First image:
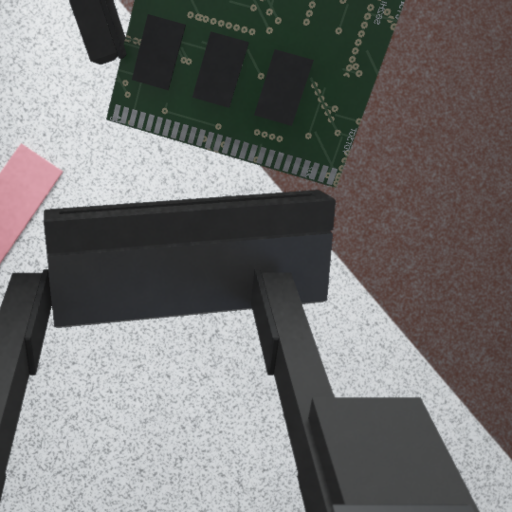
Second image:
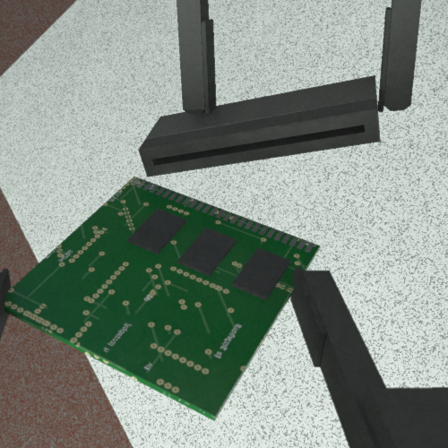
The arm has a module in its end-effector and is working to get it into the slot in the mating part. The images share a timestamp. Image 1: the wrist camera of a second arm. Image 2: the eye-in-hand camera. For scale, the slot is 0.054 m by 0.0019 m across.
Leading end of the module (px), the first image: (219, 153)
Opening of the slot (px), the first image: (189, 203)
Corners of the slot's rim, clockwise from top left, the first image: (61, 211), (309, 193), (313, 195), (61, 214)
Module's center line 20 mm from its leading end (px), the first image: (246, 62)
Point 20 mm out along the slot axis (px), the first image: (189, 104)
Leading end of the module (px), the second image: (221, 210)
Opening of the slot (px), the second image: (251, 146)
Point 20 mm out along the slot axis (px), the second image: (239, 184)
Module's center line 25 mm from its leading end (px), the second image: (172, 267)
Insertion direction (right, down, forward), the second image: [0.26, -0.59, 0.77]
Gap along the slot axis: 7.5 mm
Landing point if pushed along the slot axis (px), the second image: (226, 196)
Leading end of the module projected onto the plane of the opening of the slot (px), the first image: (218, 186)

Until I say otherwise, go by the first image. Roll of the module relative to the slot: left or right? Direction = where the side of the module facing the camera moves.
Left

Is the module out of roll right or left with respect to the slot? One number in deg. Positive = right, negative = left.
-20.4

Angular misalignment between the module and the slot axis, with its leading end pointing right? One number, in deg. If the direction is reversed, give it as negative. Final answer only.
-16.5

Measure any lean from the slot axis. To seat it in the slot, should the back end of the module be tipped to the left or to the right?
left

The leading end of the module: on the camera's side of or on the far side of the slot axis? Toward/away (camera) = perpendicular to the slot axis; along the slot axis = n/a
Far side

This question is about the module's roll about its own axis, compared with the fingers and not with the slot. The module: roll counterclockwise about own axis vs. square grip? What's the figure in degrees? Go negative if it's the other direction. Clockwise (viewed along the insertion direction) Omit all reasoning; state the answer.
-0.5

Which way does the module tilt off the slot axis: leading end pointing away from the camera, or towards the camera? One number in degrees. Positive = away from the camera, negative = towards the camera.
-4.8

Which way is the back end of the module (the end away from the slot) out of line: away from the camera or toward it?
Away from the camera

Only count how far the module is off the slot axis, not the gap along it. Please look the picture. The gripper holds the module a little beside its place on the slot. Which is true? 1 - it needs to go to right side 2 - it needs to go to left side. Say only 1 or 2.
2

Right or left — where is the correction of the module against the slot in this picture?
Left

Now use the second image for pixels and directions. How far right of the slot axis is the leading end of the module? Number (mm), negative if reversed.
-2.0

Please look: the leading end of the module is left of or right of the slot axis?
Left
